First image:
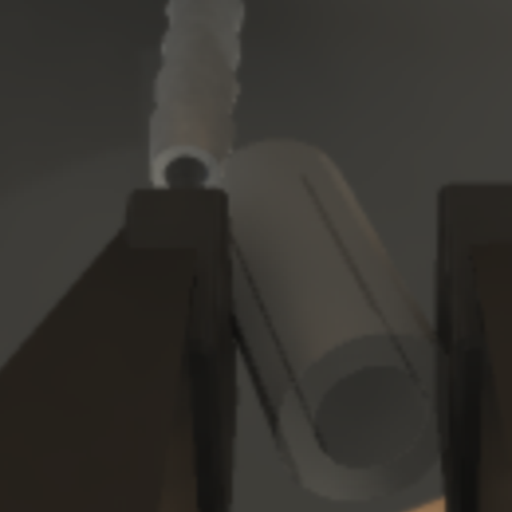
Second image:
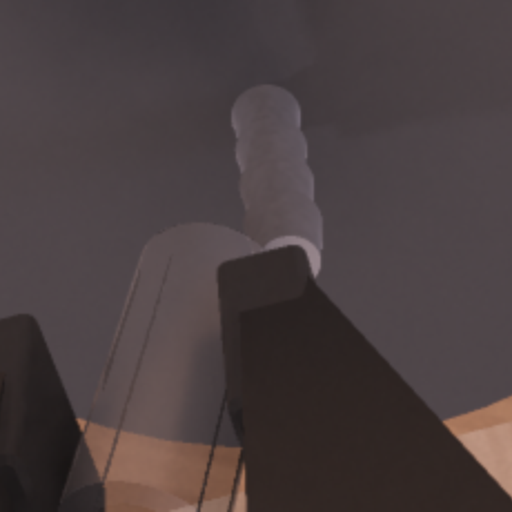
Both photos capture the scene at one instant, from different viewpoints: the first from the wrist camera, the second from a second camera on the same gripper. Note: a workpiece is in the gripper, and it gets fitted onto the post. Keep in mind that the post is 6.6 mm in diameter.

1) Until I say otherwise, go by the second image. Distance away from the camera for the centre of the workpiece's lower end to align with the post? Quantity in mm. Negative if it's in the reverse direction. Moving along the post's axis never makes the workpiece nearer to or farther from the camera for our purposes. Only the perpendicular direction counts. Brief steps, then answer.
The second image: leading end at [210, 274], post at [288, 263]
The first image: leading end at [269, 209], post at [186, 174]
Let g be the gap along the axis, d the offset away from the second image's camera, and s the offset to the right in the second image
s ≈ -6.4 mm
In the second image it looks 0.0 mm out along the axis: 0.57 g + 0.82 d + 0.04 s = 0.0
In the first image it looks 1.8 mm out along the axis: 0.57 g - 0.82 d - 0.02 s = 1.8
Solving: g = 1.7 mm, d = -0.9 mm
=> 0.9
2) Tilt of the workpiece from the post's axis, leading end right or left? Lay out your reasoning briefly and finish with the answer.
Leading end at [210, 274]
20 mm back along its center line: [156, 475]
If it were straight, that would be at [222, 444]
The difference has a component of 71.2 px left
At about 14.56 px/mm, that's 71.2 / 14.56 = 4.9 mm
Its rear end leans asin(4.9 / 20) = 14° that way, so its leading end points right
=> right
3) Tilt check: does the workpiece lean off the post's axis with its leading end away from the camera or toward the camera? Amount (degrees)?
toward, 8°
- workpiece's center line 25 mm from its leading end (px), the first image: [370, 414]
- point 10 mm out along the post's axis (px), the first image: [175, 259]
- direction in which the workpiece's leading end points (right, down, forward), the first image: [-0.26, -0.29, 0.92]
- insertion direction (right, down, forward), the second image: [0.00, -0.40, 0.92]
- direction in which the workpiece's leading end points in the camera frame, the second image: [0.23, -0.54, 0.81]
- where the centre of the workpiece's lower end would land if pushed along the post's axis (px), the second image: [209, 262]
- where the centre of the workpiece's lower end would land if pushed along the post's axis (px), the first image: [270, 195]
